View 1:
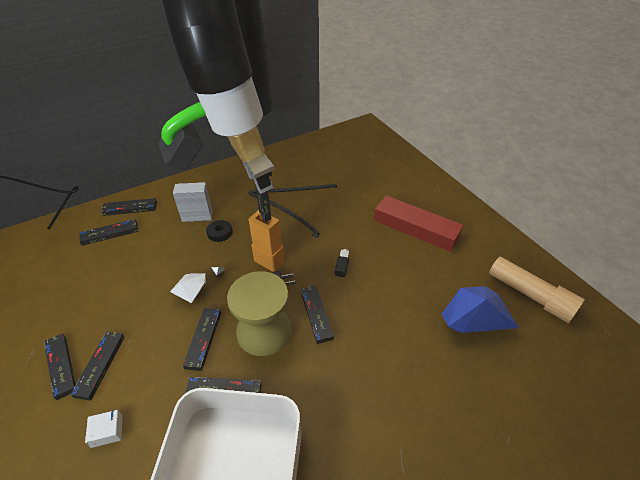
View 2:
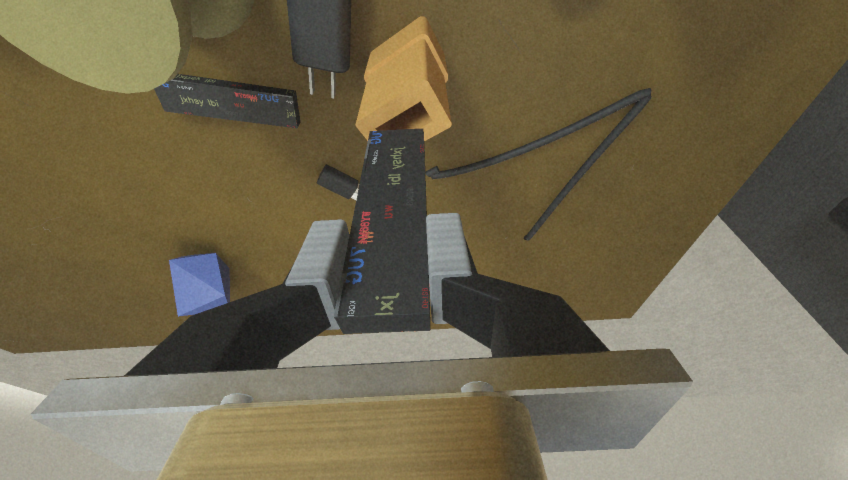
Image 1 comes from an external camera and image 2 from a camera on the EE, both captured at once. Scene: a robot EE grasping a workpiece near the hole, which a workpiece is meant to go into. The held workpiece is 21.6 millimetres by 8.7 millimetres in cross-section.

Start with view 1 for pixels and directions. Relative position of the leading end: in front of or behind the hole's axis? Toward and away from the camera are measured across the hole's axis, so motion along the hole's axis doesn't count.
In front
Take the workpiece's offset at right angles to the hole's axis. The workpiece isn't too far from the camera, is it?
No, it isn't.
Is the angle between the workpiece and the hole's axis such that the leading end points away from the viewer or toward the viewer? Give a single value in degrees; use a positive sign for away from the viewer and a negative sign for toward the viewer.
0
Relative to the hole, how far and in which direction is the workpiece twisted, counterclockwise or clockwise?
It's twisted 28° clockwise.
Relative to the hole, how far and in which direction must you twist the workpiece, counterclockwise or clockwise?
Twist it 28° counterclockwise.
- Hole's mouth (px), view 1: (263, 219)
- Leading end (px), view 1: (265, 215)
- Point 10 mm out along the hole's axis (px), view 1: (262, 213)
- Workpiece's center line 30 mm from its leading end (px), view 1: (262, 197)
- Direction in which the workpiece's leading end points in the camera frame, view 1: [0.01, 0.69, 0.72]
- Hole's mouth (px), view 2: (403, 124)
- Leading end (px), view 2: (397, 139)
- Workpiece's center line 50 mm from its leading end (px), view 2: (391, 226)
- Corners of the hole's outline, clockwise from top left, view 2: (375, 128), (420, 101), (432, 121), (388, 146)
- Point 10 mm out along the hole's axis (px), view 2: (403, 137)
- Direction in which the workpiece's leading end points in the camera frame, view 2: [-0.02, -0.74, 0.67]
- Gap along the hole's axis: 7.9 mm
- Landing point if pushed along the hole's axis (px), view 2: (398, 129)
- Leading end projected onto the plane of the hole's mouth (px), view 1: (265, 220)
